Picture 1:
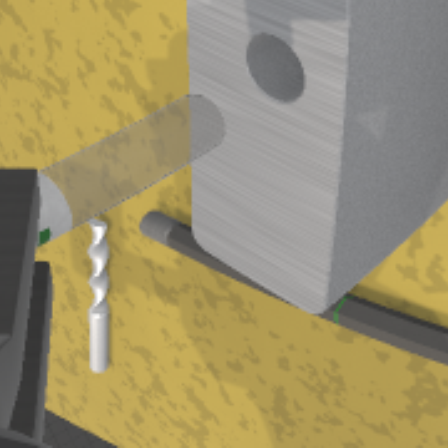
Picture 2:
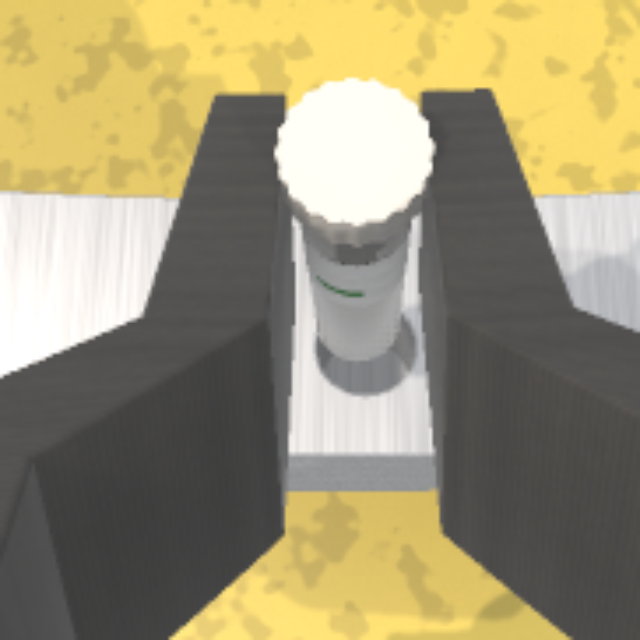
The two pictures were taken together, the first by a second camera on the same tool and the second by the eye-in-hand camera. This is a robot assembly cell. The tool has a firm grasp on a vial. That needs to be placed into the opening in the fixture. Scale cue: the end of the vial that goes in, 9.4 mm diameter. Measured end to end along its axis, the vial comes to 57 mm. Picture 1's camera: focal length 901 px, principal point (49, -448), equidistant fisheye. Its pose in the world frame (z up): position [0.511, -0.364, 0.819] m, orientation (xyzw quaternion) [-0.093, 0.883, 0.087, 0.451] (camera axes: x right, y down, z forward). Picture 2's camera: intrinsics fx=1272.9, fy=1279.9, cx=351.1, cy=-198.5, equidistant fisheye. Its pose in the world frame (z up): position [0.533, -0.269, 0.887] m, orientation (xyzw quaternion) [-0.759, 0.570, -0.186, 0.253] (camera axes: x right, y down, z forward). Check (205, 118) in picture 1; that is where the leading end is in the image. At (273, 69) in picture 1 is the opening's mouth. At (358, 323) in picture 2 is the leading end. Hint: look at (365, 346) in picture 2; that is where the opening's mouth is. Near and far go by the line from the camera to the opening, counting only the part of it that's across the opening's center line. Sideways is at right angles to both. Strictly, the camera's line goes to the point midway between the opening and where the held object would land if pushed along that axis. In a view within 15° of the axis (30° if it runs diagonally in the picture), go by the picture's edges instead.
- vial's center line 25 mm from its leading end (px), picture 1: (68, 193)
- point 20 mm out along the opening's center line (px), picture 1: (179, 124)
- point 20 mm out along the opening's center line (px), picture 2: (366, 309)
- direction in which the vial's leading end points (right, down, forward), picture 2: [0.01, 0.59, 0.80]
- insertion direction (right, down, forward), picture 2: [0.01, 0.60, 0.80]
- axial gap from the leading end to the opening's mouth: 16 mm
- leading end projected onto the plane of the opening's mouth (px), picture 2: (358, 351)
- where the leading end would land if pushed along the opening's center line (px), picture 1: (276, 75)

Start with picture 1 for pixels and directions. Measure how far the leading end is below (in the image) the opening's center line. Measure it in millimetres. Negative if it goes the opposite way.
1

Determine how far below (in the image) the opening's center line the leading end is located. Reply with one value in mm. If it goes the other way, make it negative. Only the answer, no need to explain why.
1

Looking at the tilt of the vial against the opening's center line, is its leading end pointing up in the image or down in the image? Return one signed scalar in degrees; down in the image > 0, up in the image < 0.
0

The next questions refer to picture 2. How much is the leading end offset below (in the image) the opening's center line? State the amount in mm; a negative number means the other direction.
1
